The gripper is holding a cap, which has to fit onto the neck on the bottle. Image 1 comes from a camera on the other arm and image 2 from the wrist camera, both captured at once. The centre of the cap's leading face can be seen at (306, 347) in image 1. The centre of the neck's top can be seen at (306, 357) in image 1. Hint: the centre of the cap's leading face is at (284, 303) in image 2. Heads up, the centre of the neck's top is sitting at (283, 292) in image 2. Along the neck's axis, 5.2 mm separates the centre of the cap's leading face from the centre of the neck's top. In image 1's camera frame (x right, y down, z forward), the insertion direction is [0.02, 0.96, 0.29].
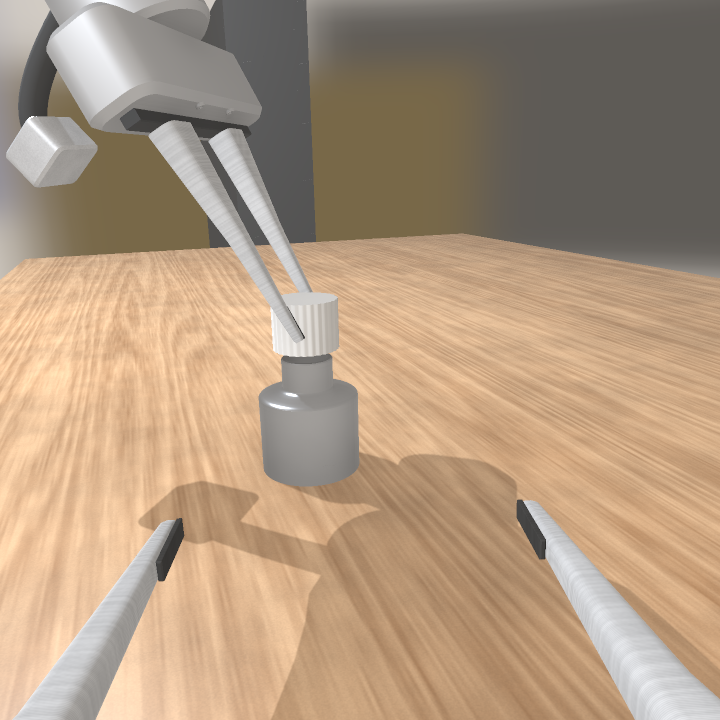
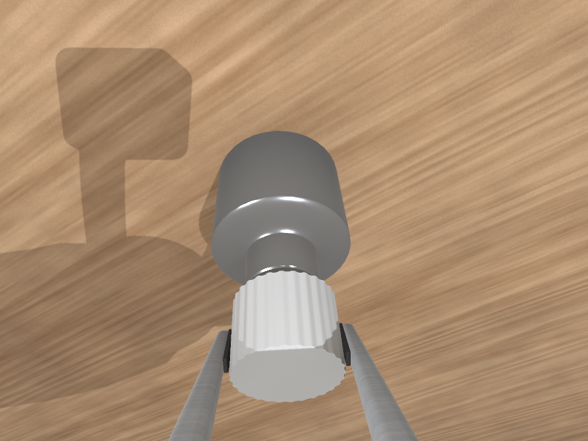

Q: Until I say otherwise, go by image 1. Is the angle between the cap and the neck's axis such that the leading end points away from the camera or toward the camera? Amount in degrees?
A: 0 degrees
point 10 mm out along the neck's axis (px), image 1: (305, 339)
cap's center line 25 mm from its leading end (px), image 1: (304, 302)
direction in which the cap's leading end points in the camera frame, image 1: [0.02, 0.96, 0.29]
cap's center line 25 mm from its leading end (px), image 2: (287, 370)
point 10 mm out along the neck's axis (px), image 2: (284, 315)
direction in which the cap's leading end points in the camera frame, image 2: [-0.05, -0.68, 0.73]
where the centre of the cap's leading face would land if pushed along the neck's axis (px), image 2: (284, 291)
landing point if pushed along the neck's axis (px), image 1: (306, 356)
